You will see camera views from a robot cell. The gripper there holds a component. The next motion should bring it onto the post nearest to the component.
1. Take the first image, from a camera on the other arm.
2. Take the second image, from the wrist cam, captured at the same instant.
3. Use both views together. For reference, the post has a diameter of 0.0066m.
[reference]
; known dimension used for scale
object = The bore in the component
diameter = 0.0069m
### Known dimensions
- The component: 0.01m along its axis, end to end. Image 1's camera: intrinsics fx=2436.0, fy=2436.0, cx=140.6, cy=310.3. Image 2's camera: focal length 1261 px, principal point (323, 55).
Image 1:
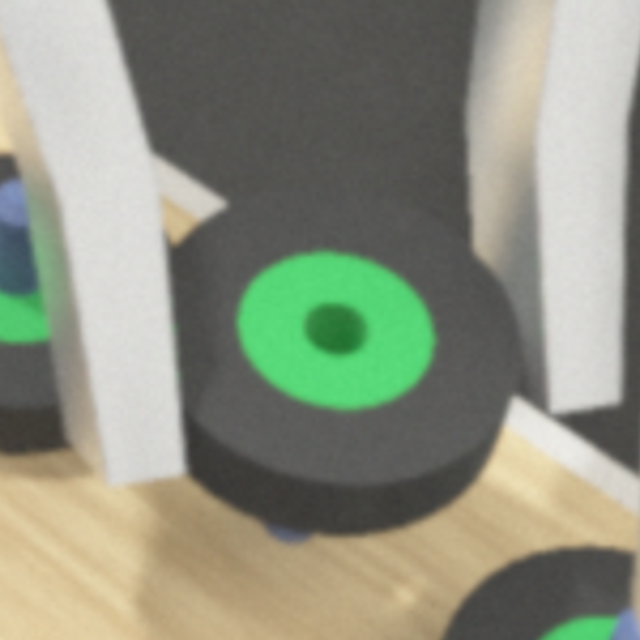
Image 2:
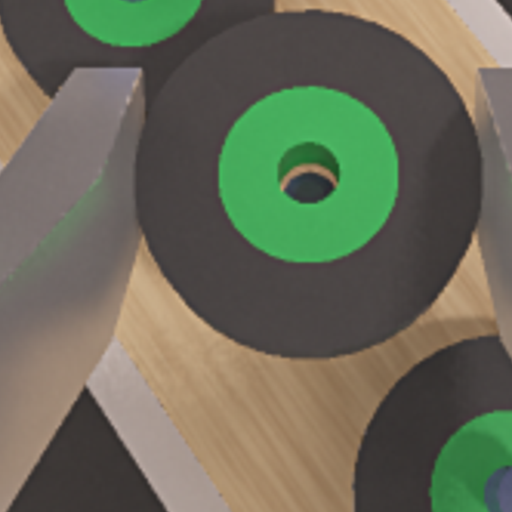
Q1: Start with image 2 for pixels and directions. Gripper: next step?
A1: It's lined up and straight, so push it straight on.
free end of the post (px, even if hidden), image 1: (319, 398)
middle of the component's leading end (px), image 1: (321, 388)
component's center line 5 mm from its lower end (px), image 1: (328, 359)
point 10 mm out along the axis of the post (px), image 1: (333, 339)
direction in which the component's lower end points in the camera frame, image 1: [-0.09, 0.62, 0.78]
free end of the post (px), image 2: (309, 196)
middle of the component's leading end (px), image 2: (309, 193)
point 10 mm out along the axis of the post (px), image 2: (308, 176)
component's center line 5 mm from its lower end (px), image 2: (309, 183)
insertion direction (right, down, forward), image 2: [0.00, 0.32, 0.95]
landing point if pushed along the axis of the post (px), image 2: (309, 196)
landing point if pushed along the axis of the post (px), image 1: (319, 398)
